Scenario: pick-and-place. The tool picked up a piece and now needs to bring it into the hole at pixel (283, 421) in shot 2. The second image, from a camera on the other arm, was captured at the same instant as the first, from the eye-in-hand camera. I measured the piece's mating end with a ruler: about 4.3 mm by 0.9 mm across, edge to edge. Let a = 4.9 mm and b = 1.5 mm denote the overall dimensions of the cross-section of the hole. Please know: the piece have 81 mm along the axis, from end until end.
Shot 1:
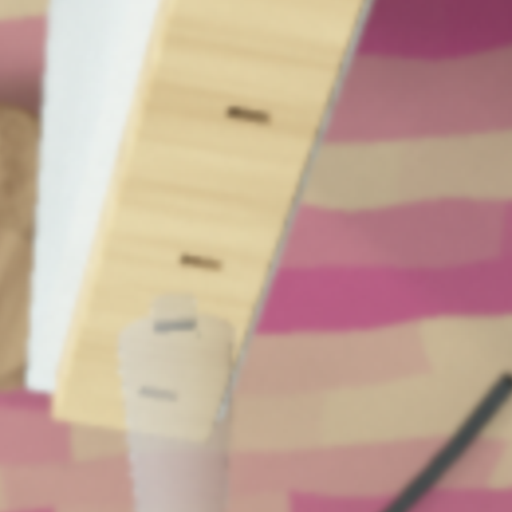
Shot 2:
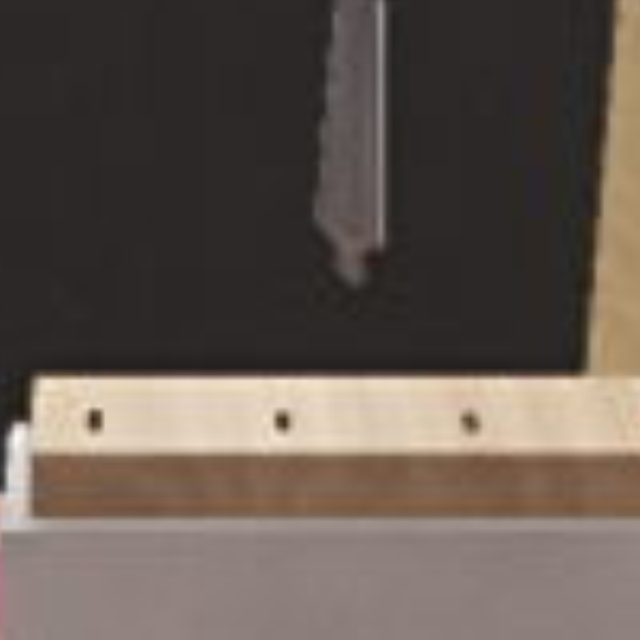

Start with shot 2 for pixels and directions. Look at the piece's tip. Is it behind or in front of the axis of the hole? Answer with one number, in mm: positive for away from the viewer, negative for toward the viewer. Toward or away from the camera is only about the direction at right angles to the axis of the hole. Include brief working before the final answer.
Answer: Shot 2: tip at (347, 278), hole at (283, 421)
Shot 1: tip at (174, 296), hole at (202, 262)
Let g be the gap along the axis, d the offset away from shot 2's camera, and s the offset to the right in shot 2
s ≈ 6.3 mm
In shot 2 it looks 15.3 mm out along the axis: 0.89 g + 0.45 d - 0.01 s = 15.3
In shot 1 it looks -3.0 mm across the axis (right is positive): -0.93 d + 0.36 s = -3.0
Solving: g = 14.4 mm, d = 5.7 mm
So: 5.7
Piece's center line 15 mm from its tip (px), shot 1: (178, 404)
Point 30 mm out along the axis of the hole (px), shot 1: (214, 468)
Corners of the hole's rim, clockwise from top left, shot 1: (181, 253), (225, 261), (222, 272), (178, 264)
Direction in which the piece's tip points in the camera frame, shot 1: [0.00, -0.57, 0.82]
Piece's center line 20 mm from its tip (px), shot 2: (355, 98)
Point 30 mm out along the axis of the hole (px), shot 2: (290, 155)
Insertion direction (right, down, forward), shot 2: [-0.02, 0.91, 0.41]
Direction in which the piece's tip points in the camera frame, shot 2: [-0.02, 0.91, 0.41]
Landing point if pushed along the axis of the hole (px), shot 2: (342, 400)
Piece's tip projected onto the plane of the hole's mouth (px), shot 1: (170, 206)
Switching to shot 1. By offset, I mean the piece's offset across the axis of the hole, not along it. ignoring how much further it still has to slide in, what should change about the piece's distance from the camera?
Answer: make it farther
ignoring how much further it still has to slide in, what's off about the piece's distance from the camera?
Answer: it's too close
